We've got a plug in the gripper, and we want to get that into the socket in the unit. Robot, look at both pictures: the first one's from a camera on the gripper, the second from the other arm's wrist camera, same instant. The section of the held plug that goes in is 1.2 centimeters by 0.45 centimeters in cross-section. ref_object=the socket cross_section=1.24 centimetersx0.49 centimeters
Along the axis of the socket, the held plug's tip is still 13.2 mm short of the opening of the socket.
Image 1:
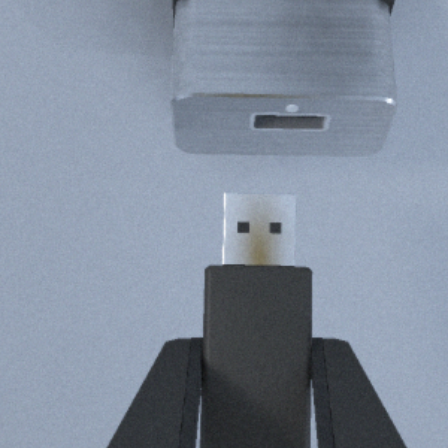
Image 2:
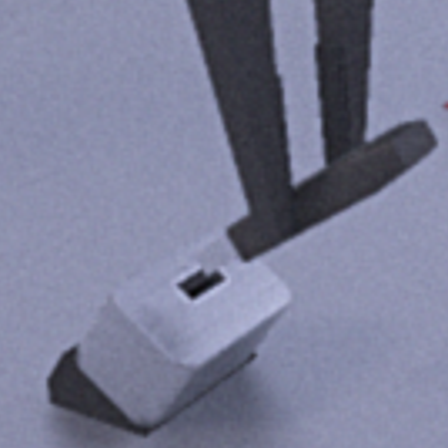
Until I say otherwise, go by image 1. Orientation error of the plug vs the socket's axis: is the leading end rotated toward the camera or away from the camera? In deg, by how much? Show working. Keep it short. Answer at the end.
If it were straight, the plug would be seen about 67° from end-on
It's seen about 86° from end-on
Its rear end leans 86 - 67 = 19° away from the camera, so its leading end points toward the camera
Answer: 19 deg toward
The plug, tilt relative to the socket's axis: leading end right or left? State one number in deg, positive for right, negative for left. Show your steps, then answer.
Leading end at (260, 193)
30 mm back along its center line: (256, 378)
If it were straight, that would be at (260, 377)
The difference has a component of 5.7 px left
At about 6.39 px/mm, that's 5.7 / 6.39 = 0.9 mm
Its rear end leans asin(0.9 / 30) = 2° that way, so its leading end points right
Answer: 2
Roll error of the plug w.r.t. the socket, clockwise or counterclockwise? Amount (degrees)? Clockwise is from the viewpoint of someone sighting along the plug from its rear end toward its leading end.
2 deg counterclockwise
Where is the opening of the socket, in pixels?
(289, 122)
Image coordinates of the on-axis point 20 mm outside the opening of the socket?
(292, 230)
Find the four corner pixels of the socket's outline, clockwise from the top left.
(254, 114), (326, 116), (323, 129), (253, 128)
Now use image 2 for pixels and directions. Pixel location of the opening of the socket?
(201, 282)
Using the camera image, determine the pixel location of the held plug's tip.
(217, 253)
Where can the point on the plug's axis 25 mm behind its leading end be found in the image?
(305, 204)
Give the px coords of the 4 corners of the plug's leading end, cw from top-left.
(192, 255), (229, 230), (241, 251), (205, 276)
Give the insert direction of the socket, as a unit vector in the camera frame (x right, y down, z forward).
[-0.51, 0.53, 0.67]
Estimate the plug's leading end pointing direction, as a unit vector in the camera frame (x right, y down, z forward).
[-0.72, 0.26, 0.65]
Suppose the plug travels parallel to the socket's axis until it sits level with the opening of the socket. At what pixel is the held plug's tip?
(189, 295)
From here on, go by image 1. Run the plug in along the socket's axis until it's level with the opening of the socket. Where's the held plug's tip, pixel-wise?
(259, 124)
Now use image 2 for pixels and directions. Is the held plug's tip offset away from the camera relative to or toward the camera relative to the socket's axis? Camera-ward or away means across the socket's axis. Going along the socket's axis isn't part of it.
Toward
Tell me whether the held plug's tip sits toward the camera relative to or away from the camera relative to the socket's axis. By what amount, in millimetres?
5.2 mm toward
